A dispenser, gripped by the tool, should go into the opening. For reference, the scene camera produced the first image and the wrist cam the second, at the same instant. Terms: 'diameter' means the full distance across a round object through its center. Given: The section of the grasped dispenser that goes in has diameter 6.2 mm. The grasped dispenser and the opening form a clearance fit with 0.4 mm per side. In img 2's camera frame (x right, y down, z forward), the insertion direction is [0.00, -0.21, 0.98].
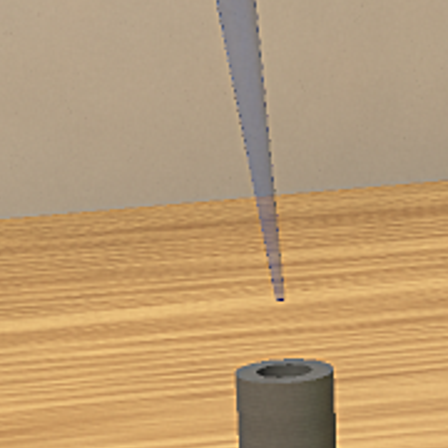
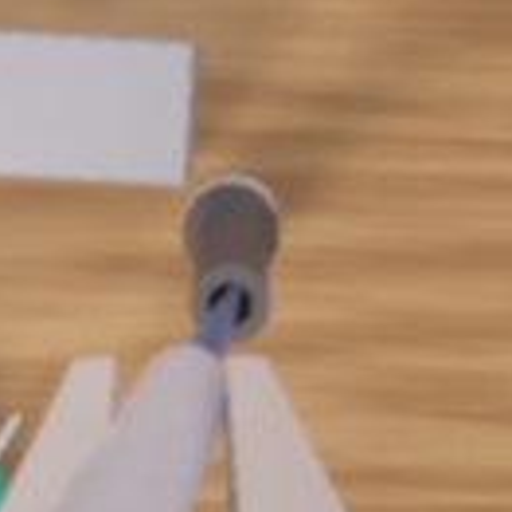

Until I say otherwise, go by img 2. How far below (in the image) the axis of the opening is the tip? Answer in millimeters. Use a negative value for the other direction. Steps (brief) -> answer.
Tip at (236, 287), opening at (229, 305)
Gap along the axis ≈ 8.2 mm
Pushed straight in, it lands at (236, 275)
Its miss has a component of 29.1 px toward the top of the picture
Scale that way ≈ 6.41 px/mm
Offset = 29.1 / 6.41 = 4.5 mm
Answer: -4.5
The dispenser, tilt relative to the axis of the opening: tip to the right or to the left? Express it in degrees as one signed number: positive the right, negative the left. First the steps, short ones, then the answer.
Tip at (236, 287)
50 mm back along its center line: (191, 378)
If it were straight, that would be at (237, 391)
The difference has a component of 45.8 px to the left
At about 9.39 px/mm, that's 45.8 / 9.39 = 4.9 mm
Its back end leans asin(4.9 / 50) = 6° that way, so its tip points to the right
Answer: +6
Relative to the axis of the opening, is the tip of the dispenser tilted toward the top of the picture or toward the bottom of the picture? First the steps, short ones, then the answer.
Tip at (236, 287)
50 mm back along its center line: (191, 378)
If it were straight, that would be at (237, 391)
The difference has a component of 12.2 px toward the top of the picture
At about 9.07 px/mm, that's 12.2 / 9.07 = 1.3 mm
Its back end leans asin(1.3 / 50) = 1° that way, so its tip points toward the bottom of the picture
Answer: down
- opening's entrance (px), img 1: (284, 370)
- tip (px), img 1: (280, 300)
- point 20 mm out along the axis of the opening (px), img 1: (277, 214)
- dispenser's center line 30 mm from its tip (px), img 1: (245, 63)
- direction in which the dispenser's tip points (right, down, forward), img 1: [0.16, 0.94, 0.31]
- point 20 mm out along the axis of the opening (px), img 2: (229, 339)
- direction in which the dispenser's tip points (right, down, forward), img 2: [0.10, -0.18, 0.98]
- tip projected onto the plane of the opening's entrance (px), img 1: (283, 362)
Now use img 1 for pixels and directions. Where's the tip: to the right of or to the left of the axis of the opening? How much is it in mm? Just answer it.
left, 0.1 mm
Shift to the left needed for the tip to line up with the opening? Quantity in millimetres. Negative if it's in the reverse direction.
-0.1
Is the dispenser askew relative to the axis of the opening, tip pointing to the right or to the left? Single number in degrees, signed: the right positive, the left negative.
+6
